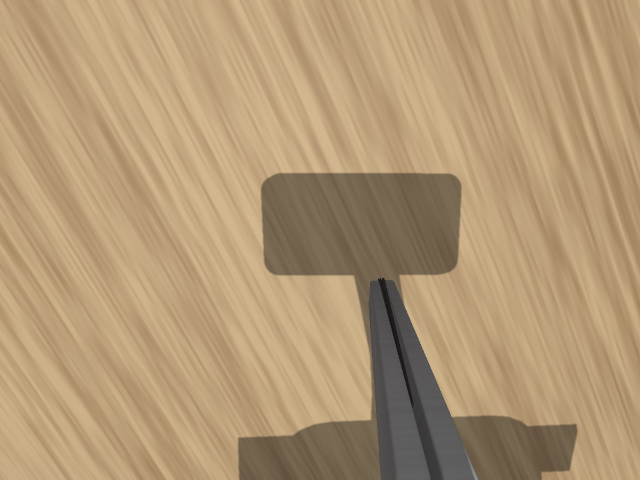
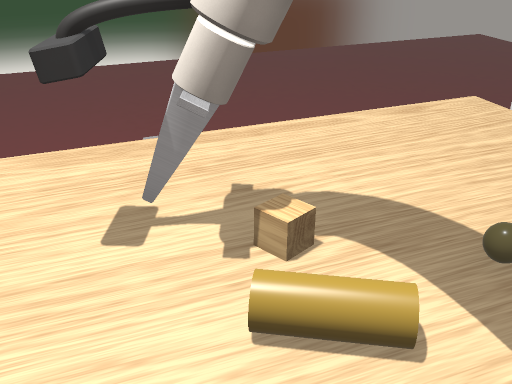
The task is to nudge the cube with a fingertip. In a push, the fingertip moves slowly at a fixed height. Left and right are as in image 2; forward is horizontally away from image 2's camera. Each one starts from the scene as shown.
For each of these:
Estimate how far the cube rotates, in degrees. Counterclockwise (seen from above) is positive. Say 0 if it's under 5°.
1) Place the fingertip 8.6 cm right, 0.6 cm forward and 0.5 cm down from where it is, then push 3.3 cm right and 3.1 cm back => -54
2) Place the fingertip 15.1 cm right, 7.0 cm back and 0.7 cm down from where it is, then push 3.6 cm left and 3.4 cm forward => 0
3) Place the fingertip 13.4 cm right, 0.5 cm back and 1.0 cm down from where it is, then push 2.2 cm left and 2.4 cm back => 0
